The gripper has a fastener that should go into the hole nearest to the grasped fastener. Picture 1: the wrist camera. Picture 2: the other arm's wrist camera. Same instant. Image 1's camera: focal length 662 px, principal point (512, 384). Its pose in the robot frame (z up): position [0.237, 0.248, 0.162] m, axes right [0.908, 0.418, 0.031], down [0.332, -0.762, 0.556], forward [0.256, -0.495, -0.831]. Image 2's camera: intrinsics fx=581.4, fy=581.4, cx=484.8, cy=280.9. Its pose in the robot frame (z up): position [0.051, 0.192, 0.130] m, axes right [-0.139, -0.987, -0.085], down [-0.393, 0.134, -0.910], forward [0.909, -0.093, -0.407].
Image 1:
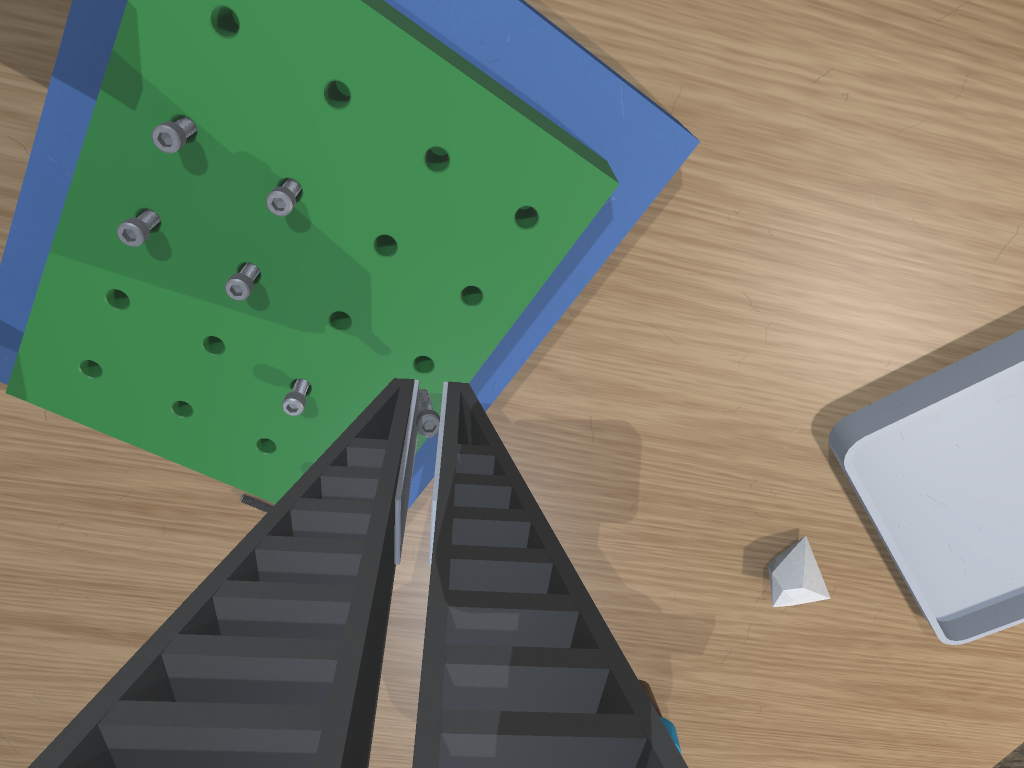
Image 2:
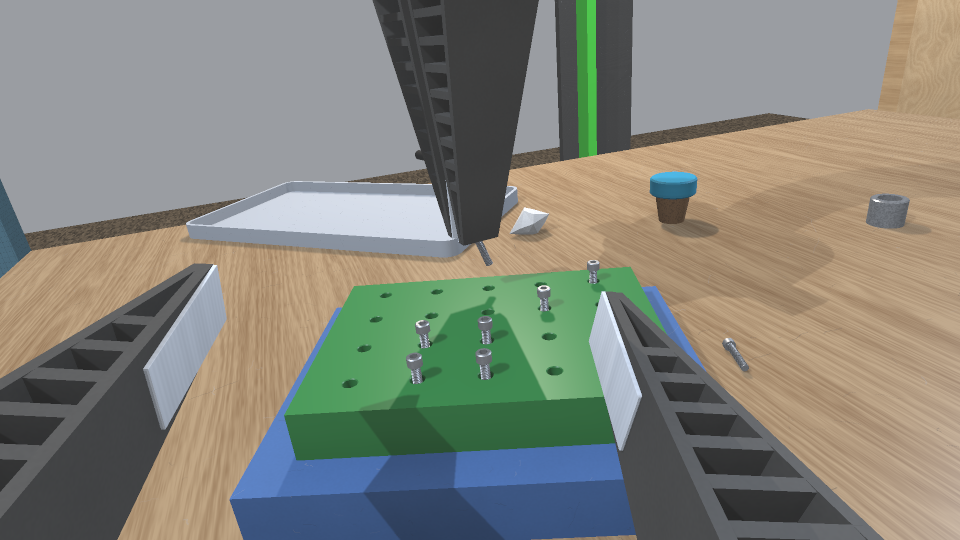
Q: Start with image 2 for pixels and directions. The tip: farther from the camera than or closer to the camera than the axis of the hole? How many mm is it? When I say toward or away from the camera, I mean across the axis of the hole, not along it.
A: 1.2 mm farther
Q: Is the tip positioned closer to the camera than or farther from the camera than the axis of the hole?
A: farther
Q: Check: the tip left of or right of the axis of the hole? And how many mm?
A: 1.2 mm right
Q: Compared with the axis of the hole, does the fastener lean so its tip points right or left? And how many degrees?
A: 19° right
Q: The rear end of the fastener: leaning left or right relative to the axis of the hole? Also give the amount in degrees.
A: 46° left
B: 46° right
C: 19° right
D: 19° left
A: D
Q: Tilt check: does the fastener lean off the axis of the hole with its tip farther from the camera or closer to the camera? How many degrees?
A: 1° farther
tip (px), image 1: (422, 395)
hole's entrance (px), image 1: (423, 365)
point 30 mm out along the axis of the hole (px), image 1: (410, 451)
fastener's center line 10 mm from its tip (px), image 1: (425, 410)
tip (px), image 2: (489, 264)
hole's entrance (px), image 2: (488, 288)
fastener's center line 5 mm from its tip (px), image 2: (484, 253)
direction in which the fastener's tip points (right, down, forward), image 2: [0.41, 0.83, 0.39]
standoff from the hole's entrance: 9.4 mm
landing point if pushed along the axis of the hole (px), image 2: (491, 286)
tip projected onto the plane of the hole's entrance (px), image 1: (425, 371)
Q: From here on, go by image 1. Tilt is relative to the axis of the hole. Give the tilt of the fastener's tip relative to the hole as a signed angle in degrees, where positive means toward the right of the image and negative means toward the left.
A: -6°
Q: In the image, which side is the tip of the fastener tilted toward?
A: Left
